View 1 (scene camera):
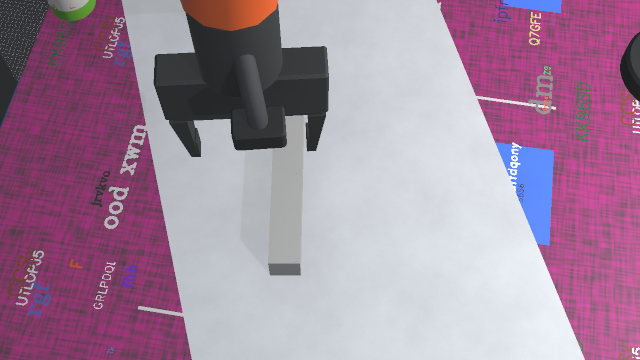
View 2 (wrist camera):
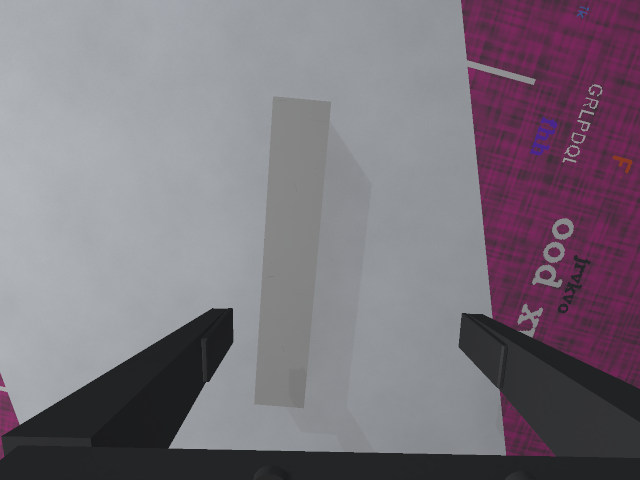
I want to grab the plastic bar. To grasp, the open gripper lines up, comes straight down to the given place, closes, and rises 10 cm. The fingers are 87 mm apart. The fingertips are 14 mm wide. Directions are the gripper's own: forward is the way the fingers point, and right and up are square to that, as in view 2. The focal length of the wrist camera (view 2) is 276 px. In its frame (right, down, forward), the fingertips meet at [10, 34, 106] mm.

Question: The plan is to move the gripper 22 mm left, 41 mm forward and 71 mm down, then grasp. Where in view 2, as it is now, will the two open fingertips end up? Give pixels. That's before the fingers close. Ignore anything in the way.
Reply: [220, 410] and [373, 413]

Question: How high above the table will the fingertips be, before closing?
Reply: 16 mm

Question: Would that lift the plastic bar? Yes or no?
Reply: No
